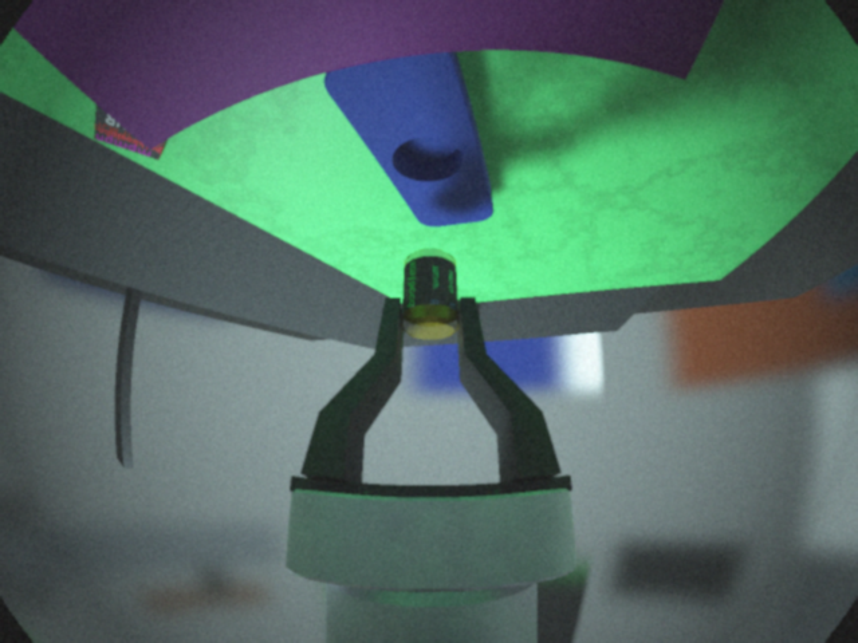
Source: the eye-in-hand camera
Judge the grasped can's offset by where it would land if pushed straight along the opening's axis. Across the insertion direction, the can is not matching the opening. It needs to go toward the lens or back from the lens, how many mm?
Toward the lens, 43.8 mm.
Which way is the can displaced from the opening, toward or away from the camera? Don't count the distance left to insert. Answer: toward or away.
away
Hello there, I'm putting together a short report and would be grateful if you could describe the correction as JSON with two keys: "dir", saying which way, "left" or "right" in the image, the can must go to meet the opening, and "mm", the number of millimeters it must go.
{"dir": "left", "mm": 1.0}
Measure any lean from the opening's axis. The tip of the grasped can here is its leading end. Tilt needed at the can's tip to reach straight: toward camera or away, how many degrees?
Toward, 10°
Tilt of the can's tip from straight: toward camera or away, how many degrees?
Away, 10°
